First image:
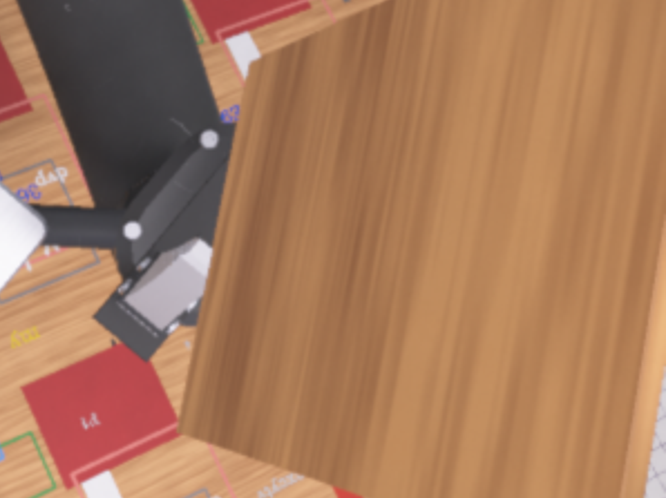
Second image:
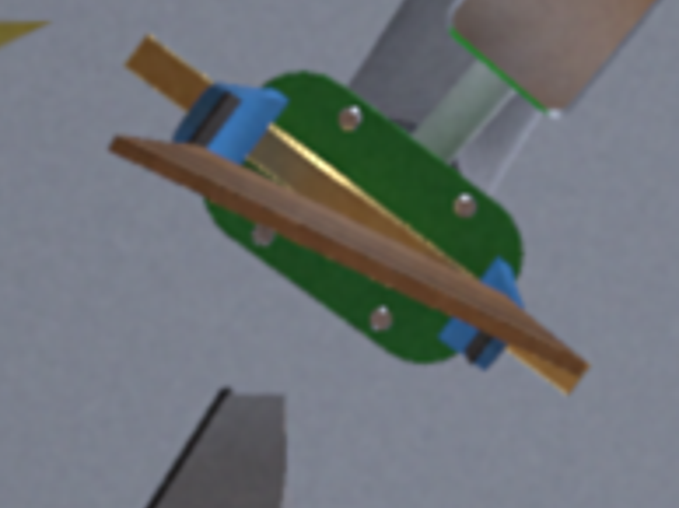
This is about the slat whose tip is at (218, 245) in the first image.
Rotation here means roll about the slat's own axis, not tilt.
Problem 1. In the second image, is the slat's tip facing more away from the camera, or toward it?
Toward
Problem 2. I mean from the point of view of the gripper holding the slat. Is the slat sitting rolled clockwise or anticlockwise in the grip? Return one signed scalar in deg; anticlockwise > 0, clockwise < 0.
-10.7
